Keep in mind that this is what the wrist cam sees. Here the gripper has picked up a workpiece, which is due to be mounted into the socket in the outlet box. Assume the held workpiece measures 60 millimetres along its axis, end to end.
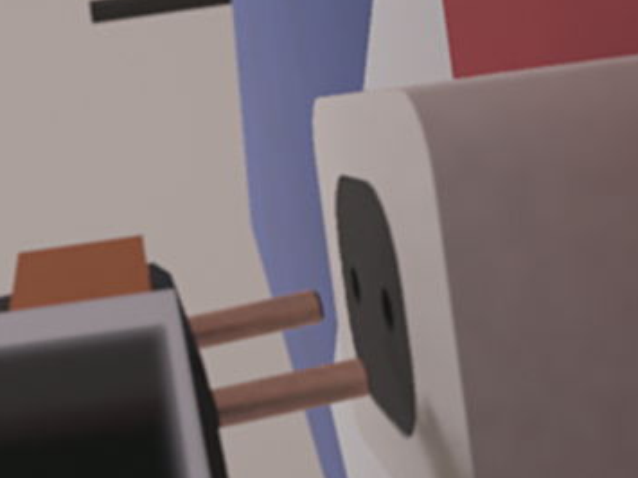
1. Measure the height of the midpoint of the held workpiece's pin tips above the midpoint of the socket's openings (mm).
5.5
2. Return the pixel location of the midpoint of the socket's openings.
[370, 298]
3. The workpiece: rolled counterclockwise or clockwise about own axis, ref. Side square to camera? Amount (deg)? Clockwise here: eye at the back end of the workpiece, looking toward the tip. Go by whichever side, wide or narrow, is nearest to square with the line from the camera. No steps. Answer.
28.9° clockwise
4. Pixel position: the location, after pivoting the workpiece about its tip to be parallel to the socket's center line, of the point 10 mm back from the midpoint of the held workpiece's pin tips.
[258, 348]
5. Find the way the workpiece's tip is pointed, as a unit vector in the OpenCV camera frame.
[0.98, -0.22, -0.02]
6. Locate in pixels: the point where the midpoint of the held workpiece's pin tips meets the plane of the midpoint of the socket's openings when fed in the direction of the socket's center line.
[387, 332]
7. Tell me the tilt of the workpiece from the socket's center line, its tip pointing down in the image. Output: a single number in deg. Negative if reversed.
-5.5
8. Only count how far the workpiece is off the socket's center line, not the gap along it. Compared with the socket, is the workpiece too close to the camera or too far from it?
Too close
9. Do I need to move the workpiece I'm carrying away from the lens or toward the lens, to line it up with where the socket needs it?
I need to move it away from the lens.
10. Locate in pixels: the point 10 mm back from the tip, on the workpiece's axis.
[260, 356]
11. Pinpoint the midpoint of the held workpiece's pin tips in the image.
[341, 338]
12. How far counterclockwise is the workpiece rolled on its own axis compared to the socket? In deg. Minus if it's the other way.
-15.8
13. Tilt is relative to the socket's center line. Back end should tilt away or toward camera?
away
